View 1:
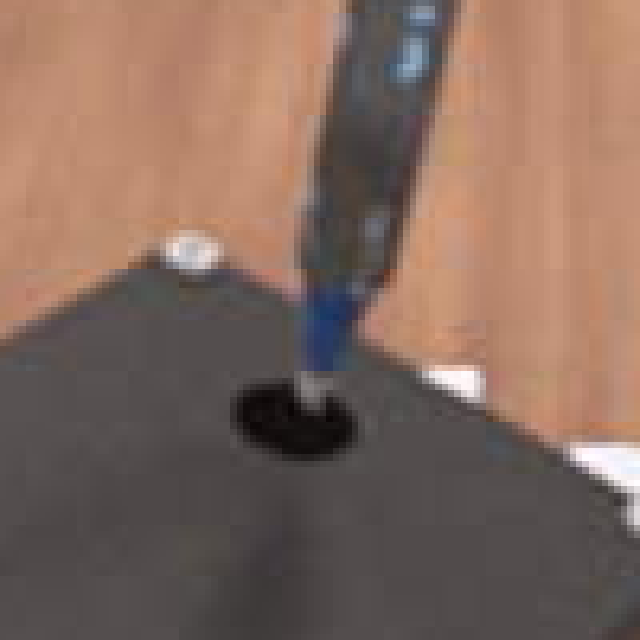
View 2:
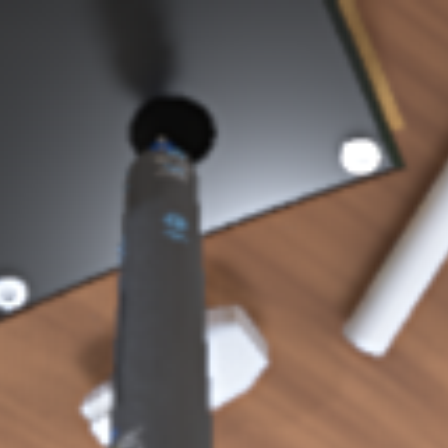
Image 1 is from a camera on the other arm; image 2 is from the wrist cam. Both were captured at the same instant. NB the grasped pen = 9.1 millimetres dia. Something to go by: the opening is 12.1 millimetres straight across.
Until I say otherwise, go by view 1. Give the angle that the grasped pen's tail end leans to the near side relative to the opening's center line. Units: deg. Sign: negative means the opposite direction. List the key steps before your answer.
Leading end at (311, 403)
30 mm back along its center line: (377, 117)
If it were straight, that would be at (377, 117)
The difference has a component of 0.1 px to the far side
At about 5.73 px/mm, that's 0.1 / 5.73 = 0.0 mm
Its tail end leans asin(0.0 / 30) = 0° that way
Final answer: 0
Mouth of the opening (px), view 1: (294, 420)
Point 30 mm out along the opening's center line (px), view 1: (358, 139)
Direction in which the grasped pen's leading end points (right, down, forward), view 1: [-0.13, 0.81, 0.58]
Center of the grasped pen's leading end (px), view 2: (161, 142)
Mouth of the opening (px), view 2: (172, 133)
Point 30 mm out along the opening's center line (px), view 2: (173, 214)
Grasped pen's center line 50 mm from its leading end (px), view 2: (161, 302)
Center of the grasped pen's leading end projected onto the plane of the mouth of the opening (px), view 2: (161, 135)
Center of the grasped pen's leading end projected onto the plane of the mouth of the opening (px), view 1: (304, 428)
